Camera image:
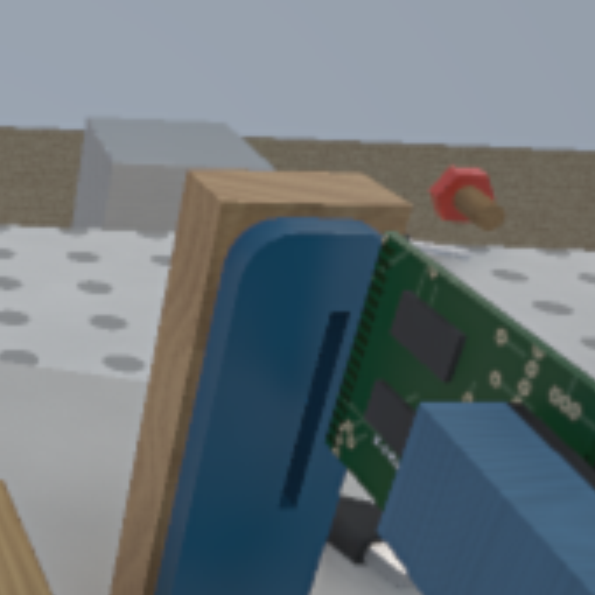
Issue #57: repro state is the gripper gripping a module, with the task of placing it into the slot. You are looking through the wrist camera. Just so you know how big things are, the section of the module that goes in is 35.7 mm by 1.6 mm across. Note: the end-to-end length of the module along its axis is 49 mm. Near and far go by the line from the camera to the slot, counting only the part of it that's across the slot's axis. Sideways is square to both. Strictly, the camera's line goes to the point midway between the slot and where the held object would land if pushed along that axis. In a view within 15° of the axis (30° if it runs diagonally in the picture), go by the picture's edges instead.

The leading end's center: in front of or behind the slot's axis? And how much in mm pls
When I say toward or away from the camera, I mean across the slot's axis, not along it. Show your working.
Leading end at x=356, y=342, slot at x=312, y=415
Gap along the axis ≈ 8.0 mm
Pushed straight in, it lands at x=335, y=321
Its miss has a component of 59.0 px toward the viewer
Scale that way ≈ 5.14 px/mm
Offset = 59.0 / 5.14 = 11.5 mm
Answer: in front, 11.5 mm

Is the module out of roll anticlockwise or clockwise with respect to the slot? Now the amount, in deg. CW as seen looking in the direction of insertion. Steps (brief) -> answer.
Across its leading end, its midline runs from x=328, y=441 to x=389, y=230
Matched to the slot, that would run from x=325, y=441 to x=392, y=230
So it's rolled about 2° anticlockwise
Answer: anticlockwise, 2 degrees
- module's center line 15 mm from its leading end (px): x=406, y=390
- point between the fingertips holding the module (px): x=504, y=466
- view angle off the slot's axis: 36 degrees
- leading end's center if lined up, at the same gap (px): x=331, y=438
